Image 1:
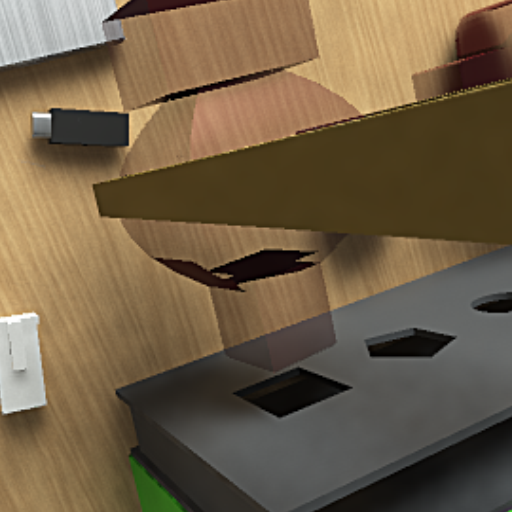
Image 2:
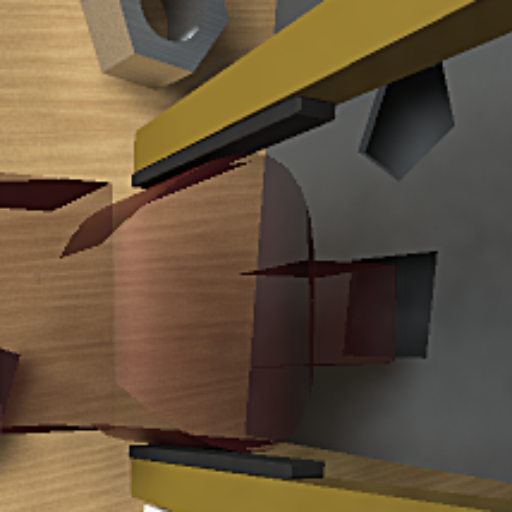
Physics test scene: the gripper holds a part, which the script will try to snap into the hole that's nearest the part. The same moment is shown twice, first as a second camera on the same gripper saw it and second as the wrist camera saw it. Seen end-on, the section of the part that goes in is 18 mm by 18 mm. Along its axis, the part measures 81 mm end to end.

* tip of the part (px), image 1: (279, 351)
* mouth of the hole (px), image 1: (289, 390)
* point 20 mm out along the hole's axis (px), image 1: (274, 312)
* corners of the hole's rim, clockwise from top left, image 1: (231, 393), (298, 366), (353, 387), (279, 418)
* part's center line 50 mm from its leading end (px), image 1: (231, 139)
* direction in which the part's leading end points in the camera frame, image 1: [0.26, 0.95, 0.18]
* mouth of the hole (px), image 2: (387, 306)
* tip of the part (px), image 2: (357, 318)
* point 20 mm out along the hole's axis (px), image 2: (313, 302)
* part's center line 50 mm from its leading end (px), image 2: (141, 314)
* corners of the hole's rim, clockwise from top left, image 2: (351, 259), (437, 250), (426, 358), (343, 355)
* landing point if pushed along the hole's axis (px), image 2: (401, 320)
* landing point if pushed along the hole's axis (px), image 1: (289, 398)
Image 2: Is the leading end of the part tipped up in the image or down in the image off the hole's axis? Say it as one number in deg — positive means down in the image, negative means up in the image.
-1
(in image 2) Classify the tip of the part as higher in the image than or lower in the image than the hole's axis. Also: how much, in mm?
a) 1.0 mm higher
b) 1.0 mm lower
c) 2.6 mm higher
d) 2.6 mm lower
d
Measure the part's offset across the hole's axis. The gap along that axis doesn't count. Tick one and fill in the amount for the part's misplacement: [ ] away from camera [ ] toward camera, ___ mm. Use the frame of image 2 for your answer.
Toward camera, 3.9 mm
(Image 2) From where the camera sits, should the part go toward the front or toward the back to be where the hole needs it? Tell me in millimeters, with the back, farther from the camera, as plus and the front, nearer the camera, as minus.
+3.9 mm
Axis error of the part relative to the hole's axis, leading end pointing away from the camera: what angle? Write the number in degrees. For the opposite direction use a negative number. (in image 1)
1
